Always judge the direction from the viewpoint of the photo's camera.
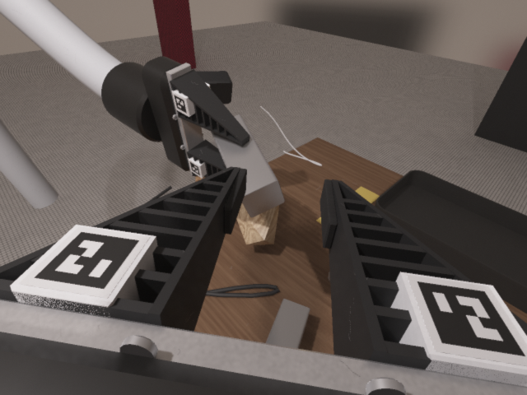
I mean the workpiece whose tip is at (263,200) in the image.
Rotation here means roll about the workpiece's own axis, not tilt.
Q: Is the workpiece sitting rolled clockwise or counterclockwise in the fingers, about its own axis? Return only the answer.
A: Counterclockwise

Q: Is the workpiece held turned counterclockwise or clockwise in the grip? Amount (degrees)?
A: Counterclockwise, 15.9°
